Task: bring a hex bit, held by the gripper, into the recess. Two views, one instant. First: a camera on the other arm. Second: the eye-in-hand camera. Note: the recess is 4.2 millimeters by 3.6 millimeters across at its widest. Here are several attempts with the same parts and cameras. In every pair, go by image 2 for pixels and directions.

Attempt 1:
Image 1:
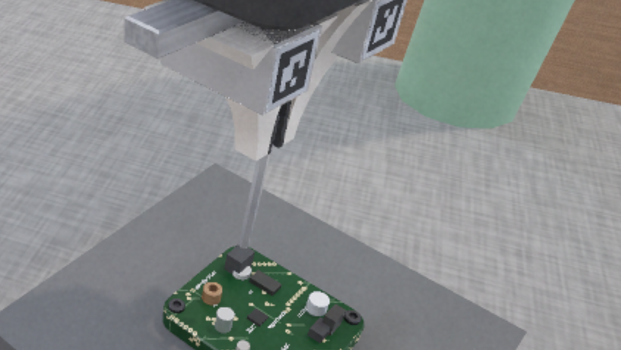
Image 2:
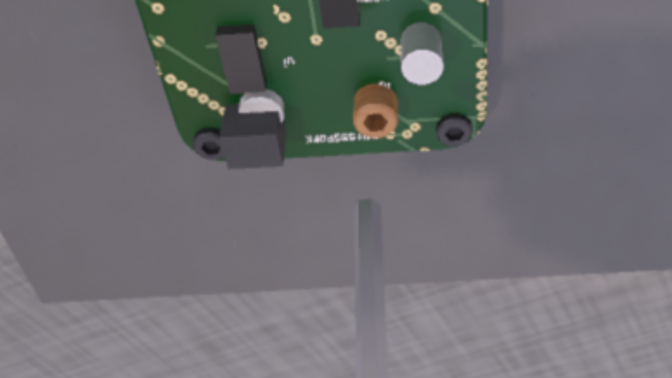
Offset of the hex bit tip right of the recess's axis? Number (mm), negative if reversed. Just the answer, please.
-1
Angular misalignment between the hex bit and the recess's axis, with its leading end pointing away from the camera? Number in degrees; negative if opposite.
+1
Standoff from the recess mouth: 27 mm

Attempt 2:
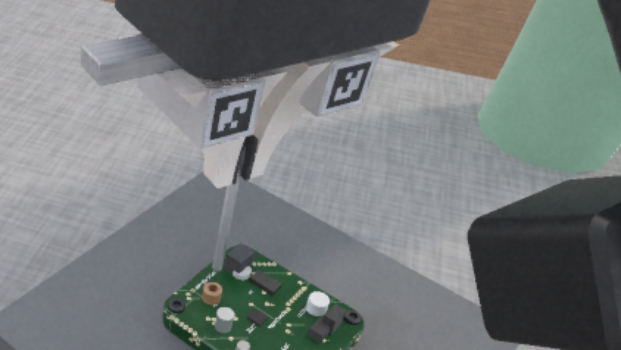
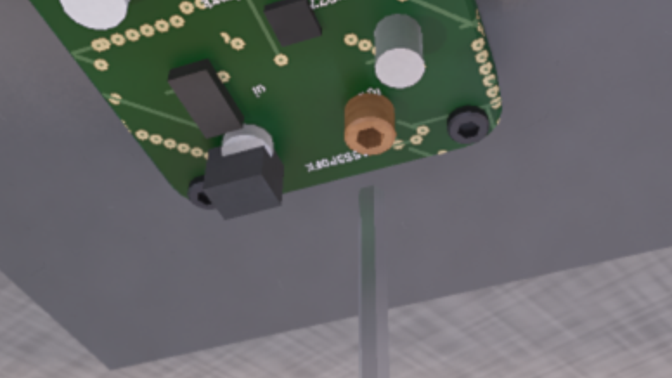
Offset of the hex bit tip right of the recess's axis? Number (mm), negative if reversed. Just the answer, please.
0
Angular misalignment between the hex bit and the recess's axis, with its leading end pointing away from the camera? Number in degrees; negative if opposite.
0
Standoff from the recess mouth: 10 mm

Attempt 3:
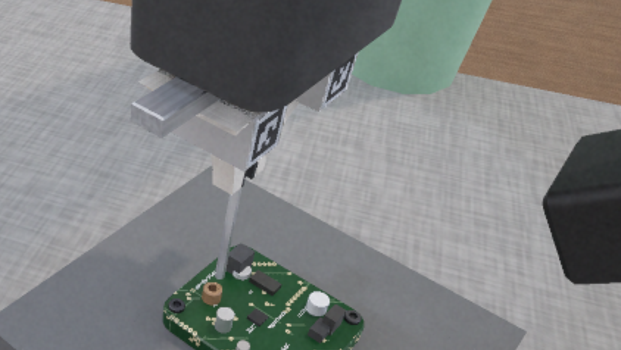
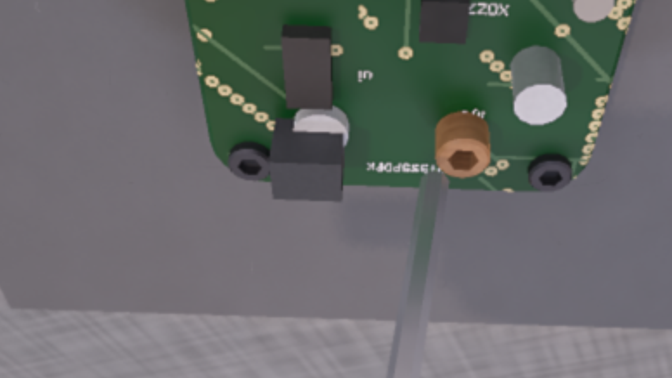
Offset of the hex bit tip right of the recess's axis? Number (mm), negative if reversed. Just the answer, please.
-4
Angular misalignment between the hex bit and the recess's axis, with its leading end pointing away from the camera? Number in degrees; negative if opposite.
-4
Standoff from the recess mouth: 3 mm

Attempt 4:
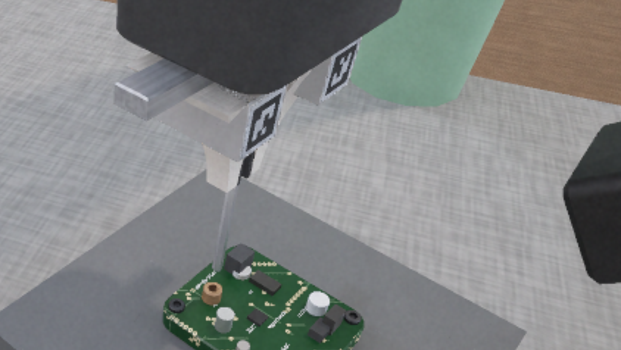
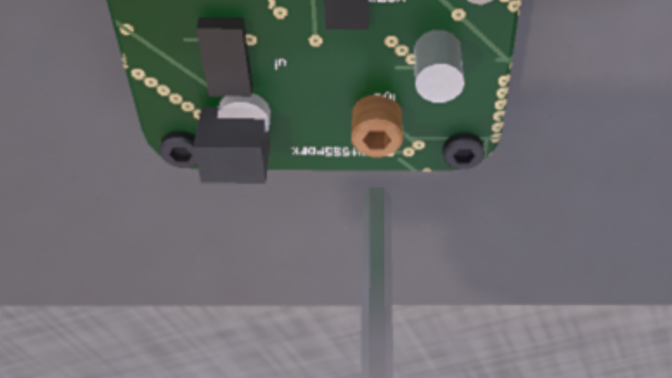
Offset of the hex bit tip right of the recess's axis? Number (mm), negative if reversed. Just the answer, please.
0
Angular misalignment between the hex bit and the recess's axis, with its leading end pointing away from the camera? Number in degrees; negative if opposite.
0
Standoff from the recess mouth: 10 mm

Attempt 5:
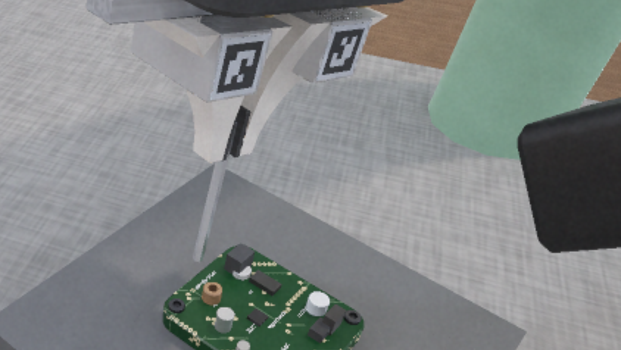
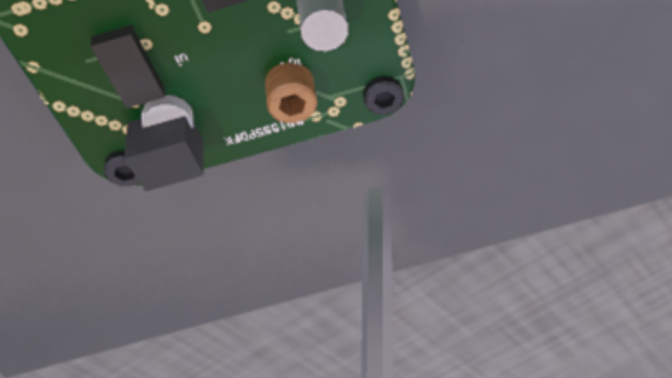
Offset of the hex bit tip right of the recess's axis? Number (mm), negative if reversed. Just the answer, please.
+9
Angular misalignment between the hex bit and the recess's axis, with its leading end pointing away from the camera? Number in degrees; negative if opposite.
-2
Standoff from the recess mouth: 19 mm

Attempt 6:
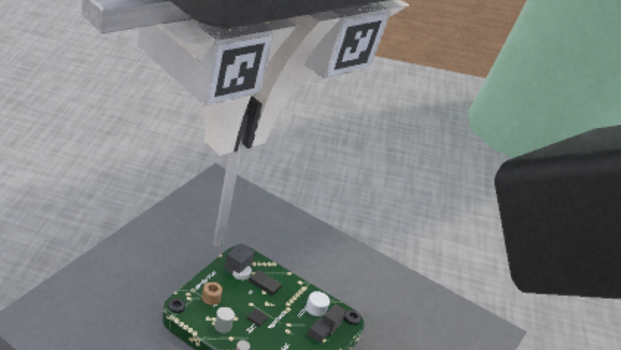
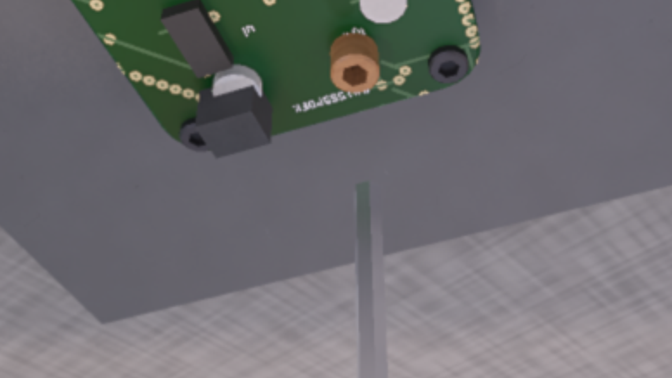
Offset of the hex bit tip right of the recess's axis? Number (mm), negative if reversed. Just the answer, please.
+1
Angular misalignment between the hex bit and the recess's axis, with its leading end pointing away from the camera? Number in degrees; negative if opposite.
-1
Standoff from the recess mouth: 22 mm
